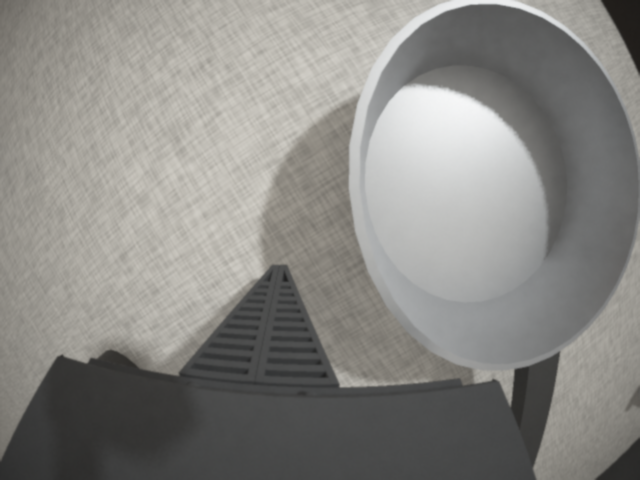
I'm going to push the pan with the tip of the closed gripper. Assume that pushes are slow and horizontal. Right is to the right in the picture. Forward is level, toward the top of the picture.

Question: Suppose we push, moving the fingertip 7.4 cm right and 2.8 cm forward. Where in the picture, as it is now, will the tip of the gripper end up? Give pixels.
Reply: (432, 220)

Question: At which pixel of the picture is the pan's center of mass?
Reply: (503, 198)

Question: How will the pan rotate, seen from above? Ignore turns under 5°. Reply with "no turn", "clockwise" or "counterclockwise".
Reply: no turn
